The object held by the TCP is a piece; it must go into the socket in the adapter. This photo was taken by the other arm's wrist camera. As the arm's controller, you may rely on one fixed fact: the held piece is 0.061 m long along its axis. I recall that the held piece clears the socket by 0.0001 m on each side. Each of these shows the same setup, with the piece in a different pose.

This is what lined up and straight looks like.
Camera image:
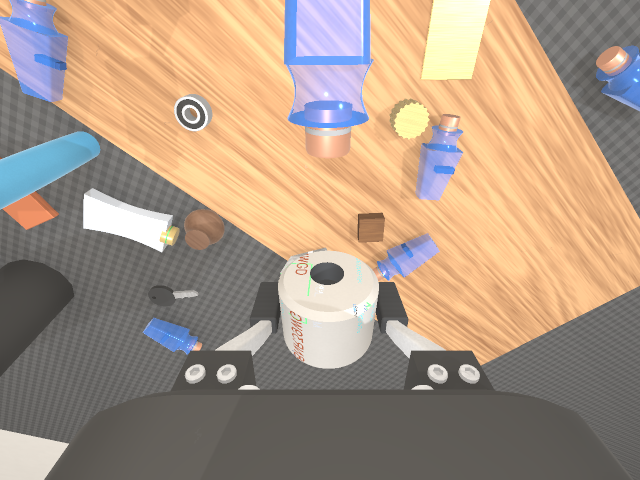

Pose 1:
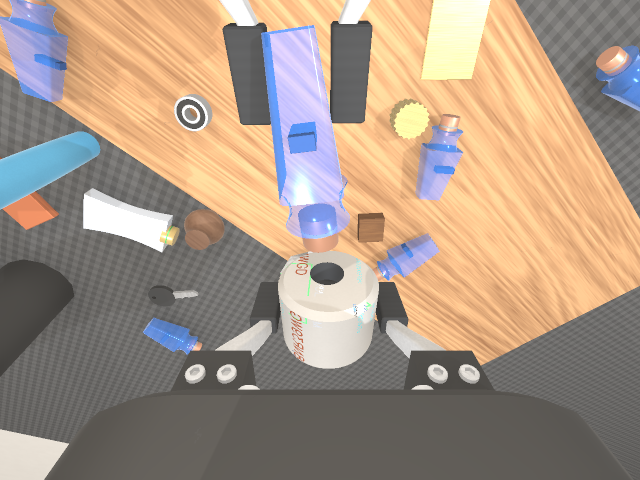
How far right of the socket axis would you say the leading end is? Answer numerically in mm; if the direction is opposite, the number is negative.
-2
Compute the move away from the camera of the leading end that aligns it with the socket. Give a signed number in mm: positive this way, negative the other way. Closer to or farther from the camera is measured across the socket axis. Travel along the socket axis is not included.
-2
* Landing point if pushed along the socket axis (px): (321, 270)
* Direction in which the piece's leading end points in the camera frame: [0.12, 0.82, 0.55]

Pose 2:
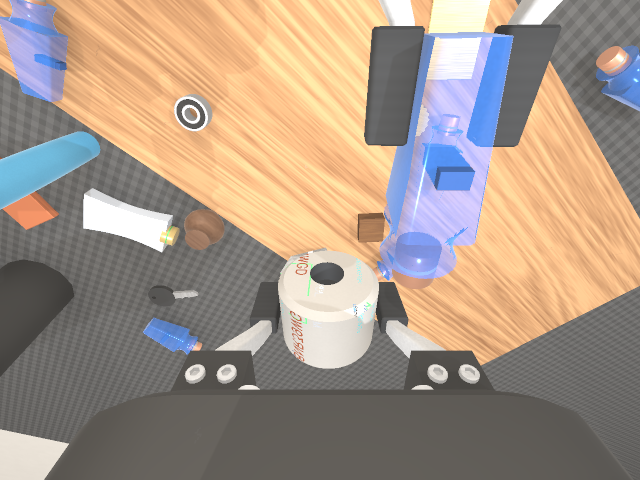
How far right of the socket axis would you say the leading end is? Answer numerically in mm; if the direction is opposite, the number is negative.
28
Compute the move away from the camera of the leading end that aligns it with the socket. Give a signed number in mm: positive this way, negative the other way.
9
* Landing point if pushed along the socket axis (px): (406, 300)
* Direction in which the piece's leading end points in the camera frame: [0.03, 0.80, 0.60]

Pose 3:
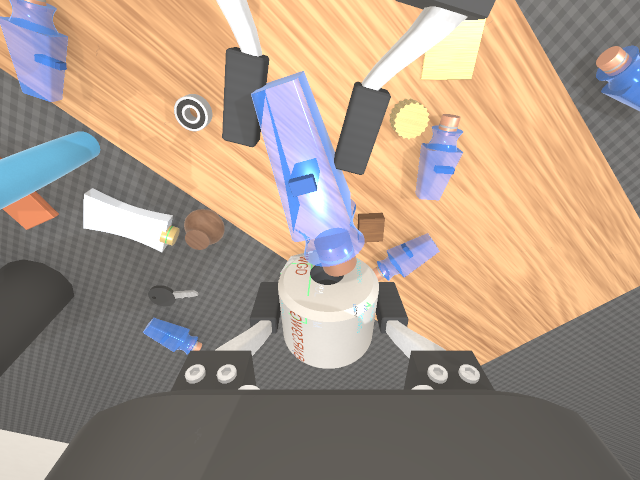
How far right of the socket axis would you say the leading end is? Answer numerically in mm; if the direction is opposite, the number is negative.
5
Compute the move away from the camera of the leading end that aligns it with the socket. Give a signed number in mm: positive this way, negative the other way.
0
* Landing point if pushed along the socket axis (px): (339, 273)
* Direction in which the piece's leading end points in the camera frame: [0.29, 0.79, 0.54]

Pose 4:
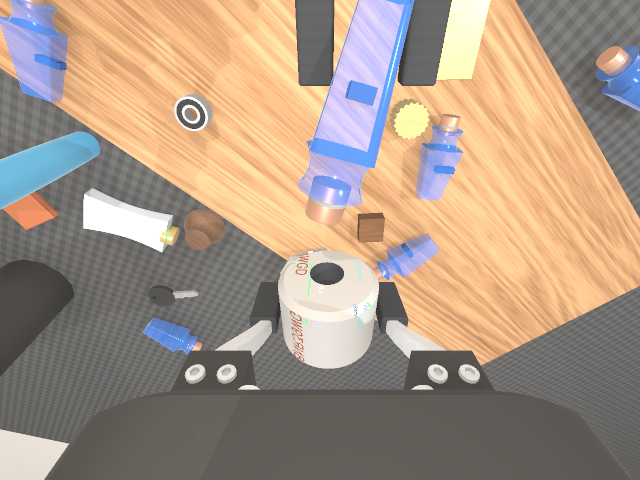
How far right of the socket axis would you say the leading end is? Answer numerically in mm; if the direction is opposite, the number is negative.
-1
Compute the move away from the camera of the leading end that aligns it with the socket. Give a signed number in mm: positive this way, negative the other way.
-2
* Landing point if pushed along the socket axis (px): (323, 268)
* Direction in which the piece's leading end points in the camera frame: [-0.25, 0.86, 0.45]

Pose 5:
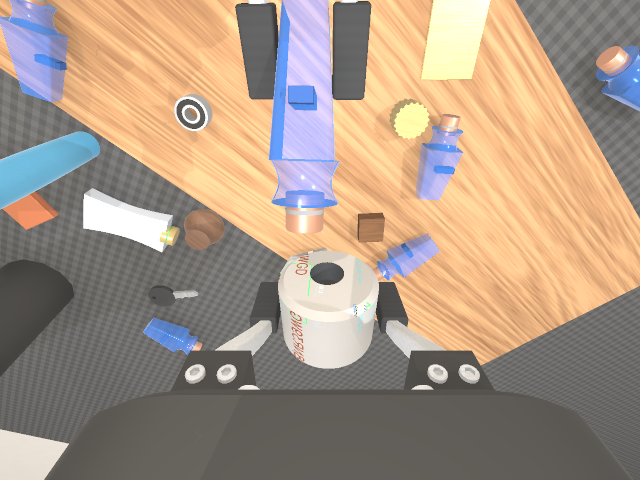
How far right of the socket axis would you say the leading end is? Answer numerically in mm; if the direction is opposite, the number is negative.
-8
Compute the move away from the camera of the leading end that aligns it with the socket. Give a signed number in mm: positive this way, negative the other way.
0
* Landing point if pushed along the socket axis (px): (306, 274)
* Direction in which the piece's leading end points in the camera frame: [-0.03, 0.96, 0.28]

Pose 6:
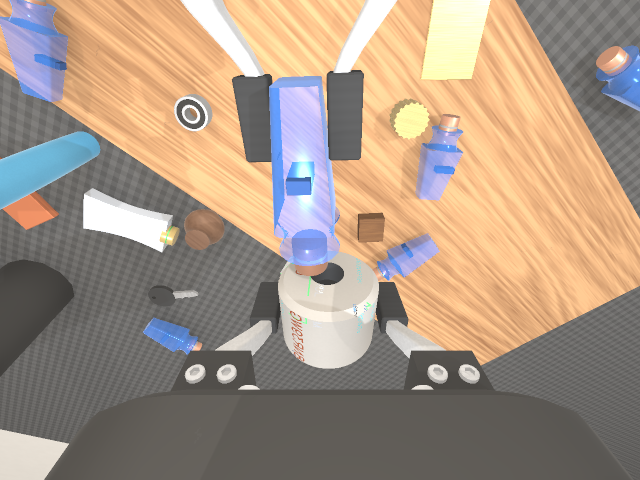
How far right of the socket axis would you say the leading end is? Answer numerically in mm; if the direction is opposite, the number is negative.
-6
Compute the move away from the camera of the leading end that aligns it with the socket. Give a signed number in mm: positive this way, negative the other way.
-3
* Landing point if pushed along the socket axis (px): (311, 268)
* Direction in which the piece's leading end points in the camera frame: [0.04, 0.81, 0.59]

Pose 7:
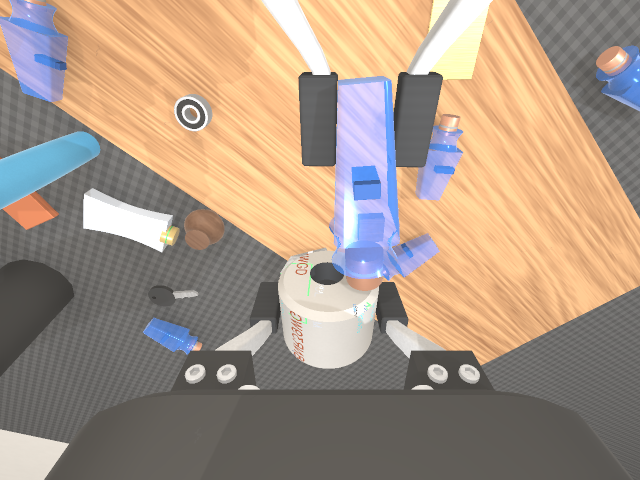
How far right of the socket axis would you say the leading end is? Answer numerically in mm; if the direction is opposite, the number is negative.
13
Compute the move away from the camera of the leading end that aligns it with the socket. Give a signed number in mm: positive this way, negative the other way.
5
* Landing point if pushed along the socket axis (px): (363, 284)
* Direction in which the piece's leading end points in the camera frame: [0.09, 0.85, 0.53]
